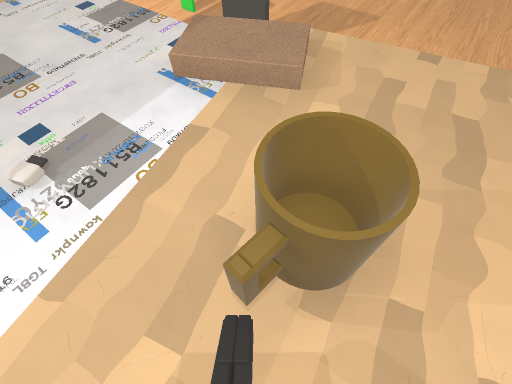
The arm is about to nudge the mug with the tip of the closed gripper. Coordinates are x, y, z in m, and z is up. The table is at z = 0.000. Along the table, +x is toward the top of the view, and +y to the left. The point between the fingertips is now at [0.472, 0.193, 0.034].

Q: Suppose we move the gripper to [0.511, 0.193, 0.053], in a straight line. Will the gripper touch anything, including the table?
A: Yes.
